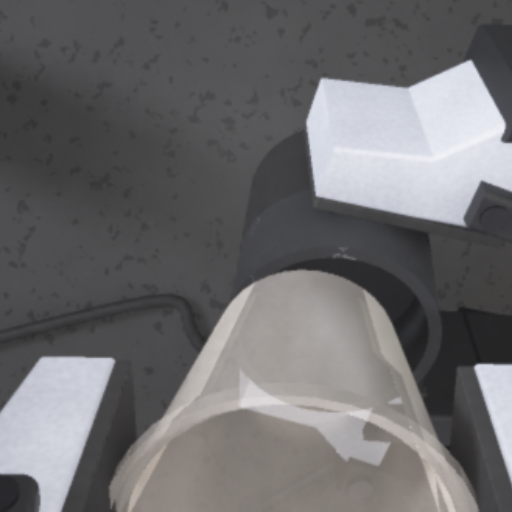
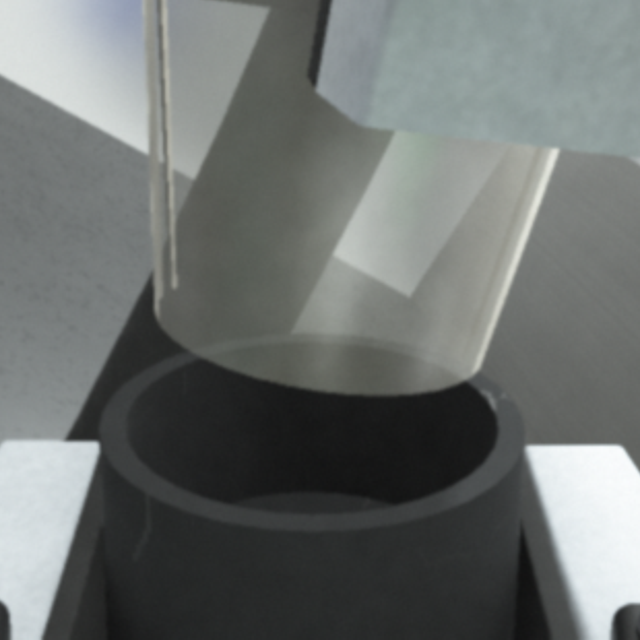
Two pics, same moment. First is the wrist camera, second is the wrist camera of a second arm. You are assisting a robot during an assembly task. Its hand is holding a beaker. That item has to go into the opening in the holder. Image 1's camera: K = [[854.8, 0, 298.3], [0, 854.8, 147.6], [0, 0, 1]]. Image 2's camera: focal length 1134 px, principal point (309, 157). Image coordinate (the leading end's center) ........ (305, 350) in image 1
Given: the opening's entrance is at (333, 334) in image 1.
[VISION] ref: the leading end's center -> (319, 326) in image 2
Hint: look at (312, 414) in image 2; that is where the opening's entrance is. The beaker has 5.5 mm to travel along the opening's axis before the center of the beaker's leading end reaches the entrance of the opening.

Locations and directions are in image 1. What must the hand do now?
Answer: Swing the beaker's tail end 8° farther from the camera, pivoting on its leading end. Shift the beaker 3.9 mm right and 1.7 mm farther from the camera. Then slide it straight in.
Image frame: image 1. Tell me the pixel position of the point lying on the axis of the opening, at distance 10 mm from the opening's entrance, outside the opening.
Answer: (332, 383)
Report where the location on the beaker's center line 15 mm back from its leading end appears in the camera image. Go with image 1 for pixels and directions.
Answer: (300, 418)
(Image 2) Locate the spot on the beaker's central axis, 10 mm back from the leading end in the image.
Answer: (338, 204)
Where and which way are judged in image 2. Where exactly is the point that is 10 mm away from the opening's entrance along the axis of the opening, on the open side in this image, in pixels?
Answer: (313, 291)
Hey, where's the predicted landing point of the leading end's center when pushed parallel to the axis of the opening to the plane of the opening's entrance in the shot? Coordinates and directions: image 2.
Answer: (318, 390)
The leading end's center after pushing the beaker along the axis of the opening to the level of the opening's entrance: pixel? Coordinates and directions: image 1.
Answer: (307, 324)
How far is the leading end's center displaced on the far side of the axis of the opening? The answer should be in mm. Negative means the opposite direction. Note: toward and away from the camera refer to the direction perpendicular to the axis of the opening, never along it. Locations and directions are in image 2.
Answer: +4.2
